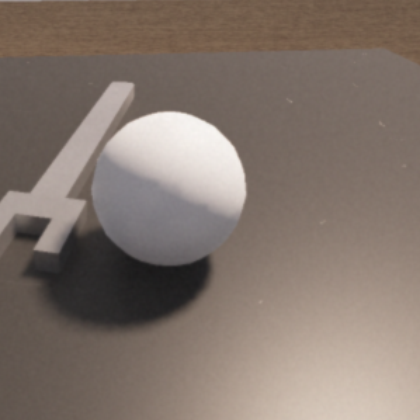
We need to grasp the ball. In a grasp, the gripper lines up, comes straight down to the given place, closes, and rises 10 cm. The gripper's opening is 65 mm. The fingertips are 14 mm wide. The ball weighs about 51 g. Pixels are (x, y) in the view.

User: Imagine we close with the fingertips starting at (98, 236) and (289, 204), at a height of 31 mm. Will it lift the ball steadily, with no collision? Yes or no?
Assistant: No
